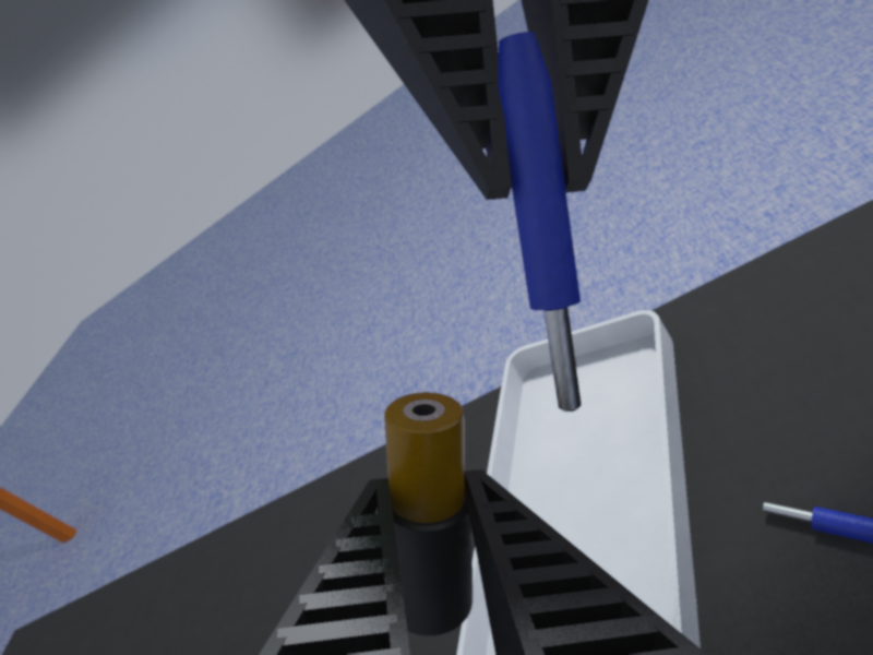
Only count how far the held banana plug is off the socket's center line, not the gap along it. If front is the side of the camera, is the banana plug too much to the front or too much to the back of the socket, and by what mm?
Too much to the front, 4 mm.

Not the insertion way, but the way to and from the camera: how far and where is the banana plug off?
4 mm too close to the camera

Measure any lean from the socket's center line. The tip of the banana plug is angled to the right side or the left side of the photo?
It is angled to the right side.

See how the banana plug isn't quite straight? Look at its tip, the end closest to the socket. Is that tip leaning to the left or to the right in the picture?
Right

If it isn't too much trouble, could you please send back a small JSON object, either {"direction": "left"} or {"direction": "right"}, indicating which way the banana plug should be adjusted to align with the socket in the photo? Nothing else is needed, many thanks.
{"direction": "left"}

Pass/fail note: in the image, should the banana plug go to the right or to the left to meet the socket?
To the left

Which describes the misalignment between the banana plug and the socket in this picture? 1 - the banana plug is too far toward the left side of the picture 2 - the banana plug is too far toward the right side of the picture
2

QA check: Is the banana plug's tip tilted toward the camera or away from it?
The tip is tilted 10° toward the camera.
